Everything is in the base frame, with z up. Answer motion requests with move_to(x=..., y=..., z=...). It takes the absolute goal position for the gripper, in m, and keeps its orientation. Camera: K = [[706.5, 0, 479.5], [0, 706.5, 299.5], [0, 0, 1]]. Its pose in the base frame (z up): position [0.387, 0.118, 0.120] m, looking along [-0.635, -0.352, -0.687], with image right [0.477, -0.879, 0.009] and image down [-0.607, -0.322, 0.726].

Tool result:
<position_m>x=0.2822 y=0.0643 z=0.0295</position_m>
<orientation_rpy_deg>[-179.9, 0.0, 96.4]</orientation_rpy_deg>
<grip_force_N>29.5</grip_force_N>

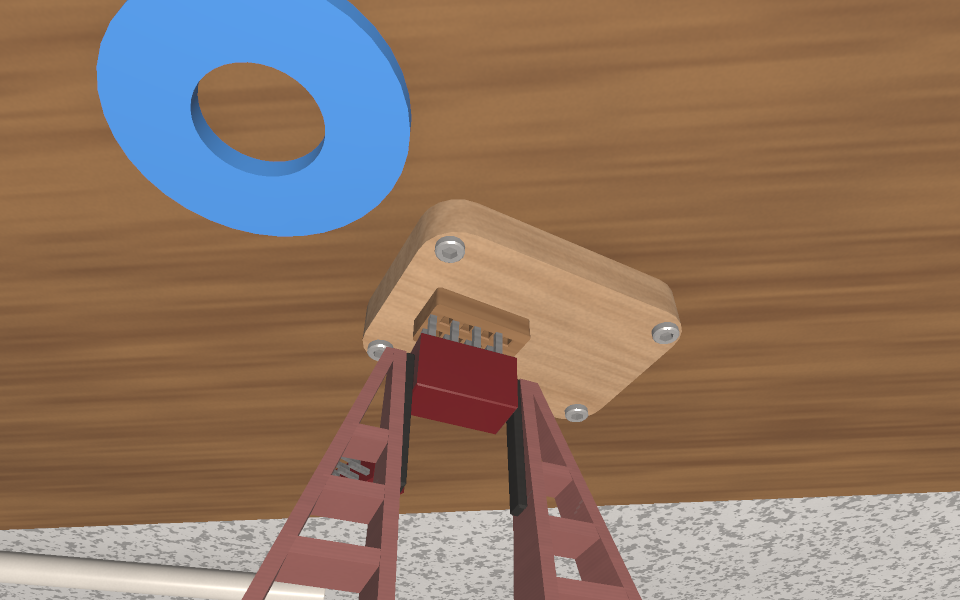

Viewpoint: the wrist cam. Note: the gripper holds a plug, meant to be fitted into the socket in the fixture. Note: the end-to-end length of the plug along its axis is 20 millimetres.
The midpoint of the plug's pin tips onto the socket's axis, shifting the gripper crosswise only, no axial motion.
move_to(x=0.2789, y=0.0600, z=0.0295)
